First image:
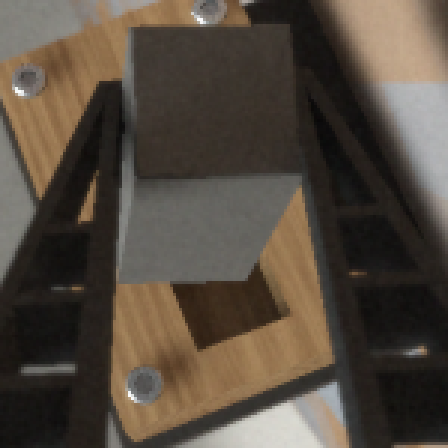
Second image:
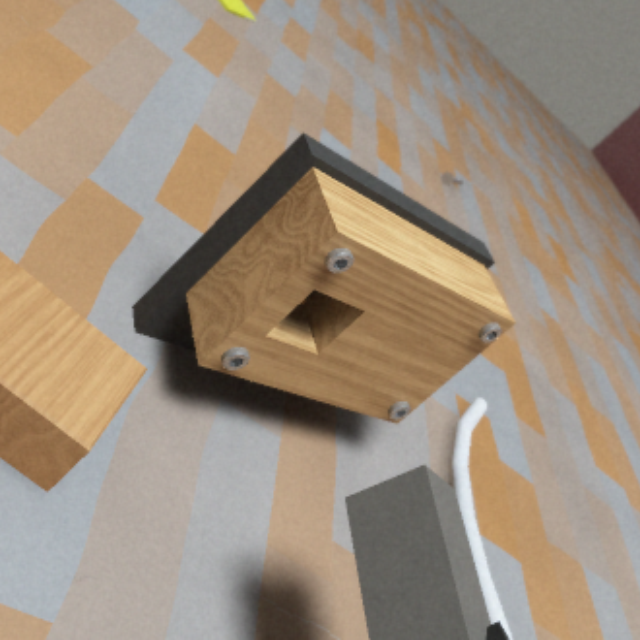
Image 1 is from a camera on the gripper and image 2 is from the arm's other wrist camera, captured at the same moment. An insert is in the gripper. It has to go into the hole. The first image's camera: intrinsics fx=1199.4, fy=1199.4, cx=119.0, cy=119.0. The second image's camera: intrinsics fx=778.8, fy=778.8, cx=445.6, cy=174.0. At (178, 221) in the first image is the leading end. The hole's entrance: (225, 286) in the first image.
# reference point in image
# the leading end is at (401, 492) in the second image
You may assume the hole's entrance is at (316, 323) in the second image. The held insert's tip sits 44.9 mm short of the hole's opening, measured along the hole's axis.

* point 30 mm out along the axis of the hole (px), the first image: (224, 243)
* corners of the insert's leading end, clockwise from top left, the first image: (113, 163), (236, 161), (245, 281), (118, 284)
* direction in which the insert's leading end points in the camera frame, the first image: [-0.04, 0.37, 0.93]
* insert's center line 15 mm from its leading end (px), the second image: (420, 578)
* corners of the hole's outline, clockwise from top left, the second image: (265, 335), (314, 289), (365, 311), (318, 354)
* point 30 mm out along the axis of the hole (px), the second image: (353, 438)
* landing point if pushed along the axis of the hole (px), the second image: (337, 310)
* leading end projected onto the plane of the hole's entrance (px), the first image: (190, 290)

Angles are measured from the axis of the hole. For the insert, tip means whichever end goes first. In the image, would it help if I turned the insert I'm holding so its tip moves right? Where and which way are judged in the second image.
No

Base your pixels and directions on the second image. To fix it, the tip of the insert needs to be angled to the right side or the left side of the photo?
It needs to be angled to the left side.

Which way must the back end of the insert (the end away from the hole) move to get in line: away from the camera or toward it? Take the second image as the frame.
Toward it

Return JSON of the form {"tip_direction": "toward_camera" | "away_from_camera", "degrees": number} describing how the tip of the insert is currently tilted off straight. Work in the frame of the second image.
{"tip_direction": "toward_camera", "degrees": 4}

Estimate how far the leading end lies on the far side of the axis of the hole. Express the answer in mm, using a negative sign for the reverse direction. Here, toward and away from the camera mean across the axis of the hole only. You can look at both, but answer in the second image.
-1.8

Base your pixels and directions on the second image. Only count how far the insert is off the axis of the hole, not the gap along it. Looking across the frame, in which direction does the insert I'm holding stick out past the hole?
To the right.

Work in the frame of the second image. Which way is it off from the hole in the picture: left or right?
Right

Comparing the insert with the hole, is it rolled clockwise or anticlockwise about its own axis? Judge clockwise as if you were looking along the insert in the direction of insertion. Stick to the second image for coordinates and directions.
clockwise

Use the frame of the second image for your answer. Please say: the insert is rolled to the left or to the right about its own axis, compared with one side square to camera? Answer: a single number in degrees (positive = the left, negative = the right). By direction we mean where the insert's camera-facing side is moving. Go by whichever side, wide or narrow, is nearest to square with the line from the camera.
18
